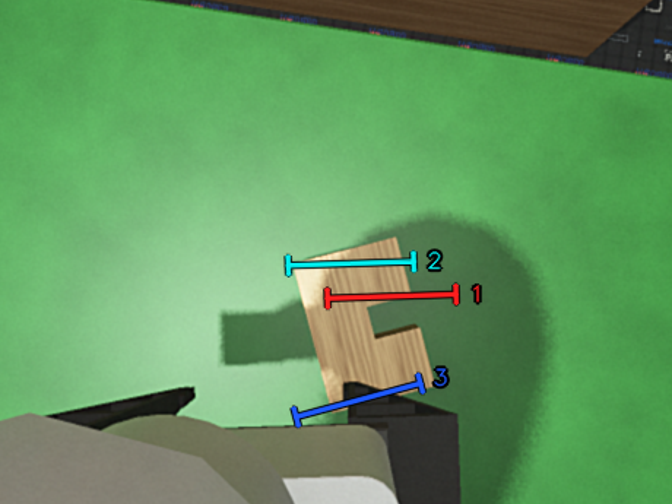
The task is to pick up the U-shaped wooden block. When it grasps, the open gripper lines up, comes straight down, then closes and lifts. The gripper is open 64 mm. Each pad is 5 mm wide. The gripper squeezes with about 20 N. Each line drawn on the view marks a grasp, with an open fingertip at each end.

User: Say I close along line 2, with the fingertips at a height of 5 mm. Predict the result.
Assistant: It's held firmly, and lifts cleanly.
